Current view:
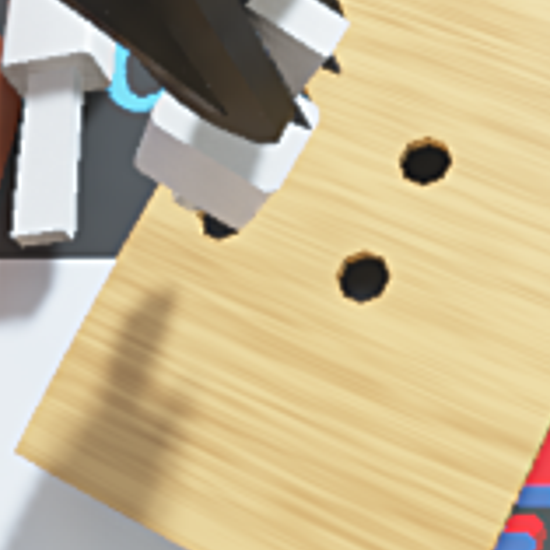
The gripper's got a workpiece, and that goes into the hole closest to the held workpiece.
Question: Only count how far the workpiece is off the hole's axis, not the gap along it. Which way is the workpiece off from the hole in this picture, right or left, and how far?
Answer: Left, 1.7 mm
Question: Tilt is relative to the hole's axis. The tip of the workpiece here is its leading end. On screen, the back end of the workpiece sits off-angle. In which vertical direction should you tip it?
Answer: Up
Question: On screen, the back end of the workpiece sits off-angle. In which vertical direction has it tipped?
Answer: Down
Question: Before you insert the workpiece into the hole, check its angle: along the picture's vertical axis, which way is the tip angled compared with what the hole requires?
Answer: Up
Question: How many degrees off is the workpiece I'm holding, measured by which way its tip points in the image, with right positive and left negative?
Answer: -27°
